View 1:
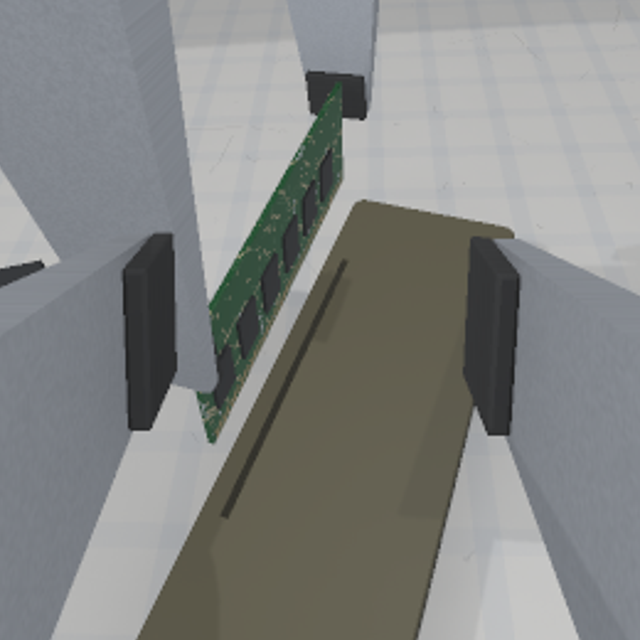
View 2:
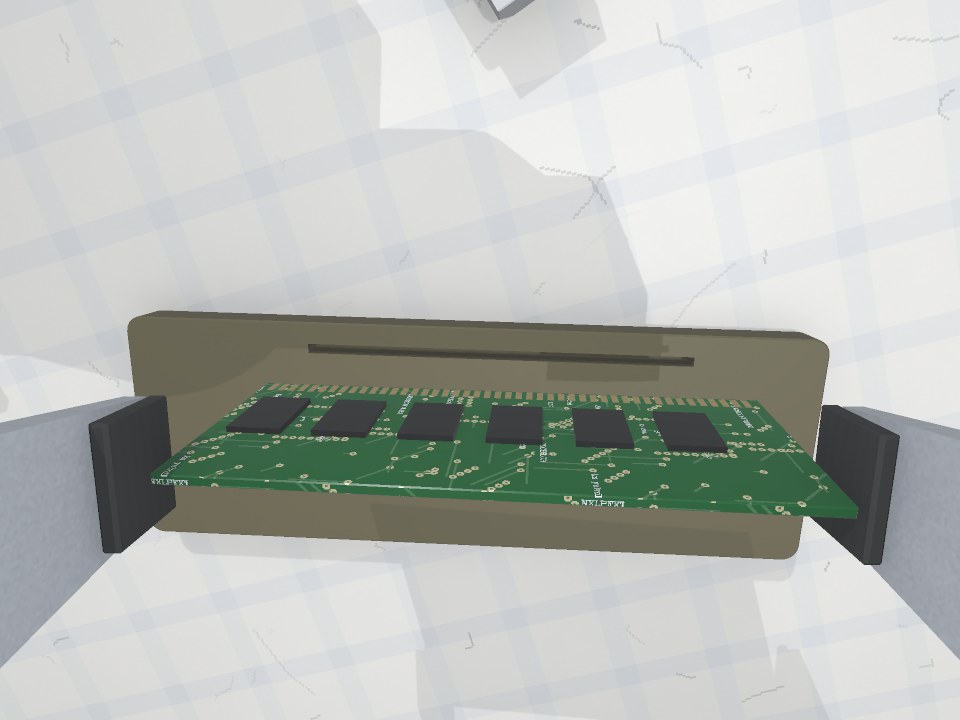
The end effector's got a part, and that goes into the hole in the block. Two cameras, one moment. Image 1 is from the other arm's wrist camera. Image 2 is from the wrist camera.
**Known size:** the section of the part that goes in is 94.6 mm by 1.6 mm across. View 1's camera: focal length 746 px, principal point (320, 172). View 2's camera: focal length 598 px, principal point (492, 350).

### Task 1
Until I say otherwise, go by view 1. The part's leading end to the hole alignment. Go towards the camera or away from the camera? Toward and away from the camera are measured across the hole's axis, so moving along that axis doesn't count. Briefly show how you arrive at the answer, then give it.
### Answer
View 1: leading end at (286, 291), hole at (294, 369)
View 2: leading end at (505, 395), hole at (499, 355)
Let g be the gap along the axis, d the offset away from view 1's camera, and s the offset to the right in view 1
s ≈ 1.0 mm
In view 1 it looks 20.9 mm out along the axis: 0.6 g + 0.8 d = 20.9
In view 2 it looks 7.5 mm out along the axis: 0.24 g - 0.54 d + 0.81 s = 7.5
Solving: g = 32.2 mm, d = 1.9 mm
Answer: Towards
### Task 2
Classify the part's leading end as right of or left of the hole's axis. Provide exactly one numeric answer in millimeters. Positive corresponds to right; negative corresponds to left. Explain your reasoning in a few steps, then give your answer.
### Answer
Leading end at (286, 291), hole at (294, 369)
Gap along the axis ≈ 32.4 mm
Pushed straight in, it lands at (296, 363)
Its miss has a component of 3.2 px right
Scale that way ≈ 3.32 px/mm
Offset = 3.2 / 3.32 = 1.0 mm
Answer: 1.0
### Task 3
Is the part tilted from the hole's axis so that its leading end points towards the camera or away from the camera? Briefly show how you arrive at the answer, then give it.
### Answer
Leading end at (286, 291)
30 mm back along its center line: (279, 214)
If it were straight, that would be at (275, 210)
The difference has a component of 4.9 px towards the camera
At about 2.66 px/mm, that's 4.9 / 2.66 = 1.8 mm
Its tail end leans asin(1.8 / 30) = 3° that way, so its leading end points away from the camera
Answer: Away
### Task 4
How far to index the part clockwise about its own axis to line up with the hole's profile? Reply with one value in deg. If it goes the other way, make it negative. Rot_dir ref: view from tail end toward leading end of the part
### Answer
1
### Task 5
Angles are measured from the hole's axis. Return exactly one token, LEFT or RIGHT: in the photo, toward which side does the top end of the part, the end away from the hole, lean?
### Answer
RIGHT
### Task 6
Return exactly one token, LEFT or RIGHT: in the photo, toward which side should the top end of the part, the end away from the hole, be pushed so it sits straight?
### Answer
LEFT
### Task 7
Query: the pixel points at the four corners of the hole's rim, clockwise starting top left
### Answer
(340, 262), (347, 263), (230, 512), (222, 510)
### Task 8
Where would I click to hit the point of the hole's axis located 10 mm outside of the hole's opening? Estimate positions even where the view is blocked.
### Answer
(291, 348)
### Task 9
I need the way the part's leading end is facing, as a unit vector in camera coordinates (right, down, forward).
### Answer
[0.03, 0.74, 0.67]
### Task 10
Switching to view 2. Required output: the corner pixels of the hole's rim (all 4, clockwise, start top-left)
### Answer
(314, 344), (687, 357), (686, 366), (315, 353)
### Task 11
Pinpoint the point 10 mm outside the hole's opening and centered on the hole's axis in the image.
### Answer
(497, 365)
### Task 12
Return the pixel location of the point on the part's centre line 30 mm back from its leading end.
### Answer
(493, 467)
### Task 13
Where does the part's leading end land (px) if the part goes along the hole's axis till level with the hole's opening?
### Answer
(507, 355)
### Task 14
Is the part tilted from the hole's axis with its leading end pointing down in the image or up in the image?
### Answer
Up
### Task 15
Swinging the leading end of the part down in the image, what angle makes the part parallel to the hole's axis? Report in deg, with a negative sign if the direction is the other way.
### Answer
3
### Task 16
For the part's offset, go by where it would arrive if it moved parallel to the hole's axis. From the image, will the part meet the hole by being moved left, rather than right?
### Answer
Yes
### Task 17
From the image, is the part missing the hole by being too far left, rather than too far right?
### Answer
No
